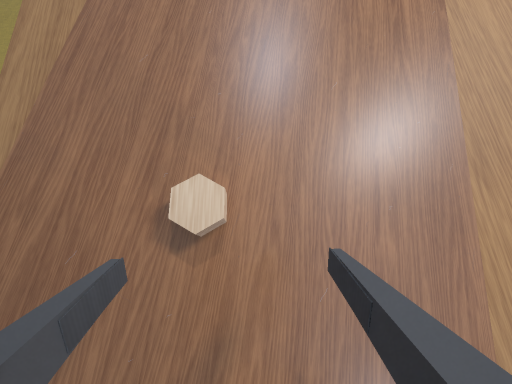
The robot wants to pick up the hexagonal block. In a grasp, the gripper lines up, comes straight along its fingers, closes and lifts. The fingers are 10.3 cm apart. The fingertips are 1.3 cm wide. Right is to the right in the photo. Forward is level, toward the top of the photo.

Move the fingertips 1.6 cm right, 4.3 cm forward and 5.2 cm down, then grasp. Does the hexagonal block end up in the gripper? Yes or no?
No
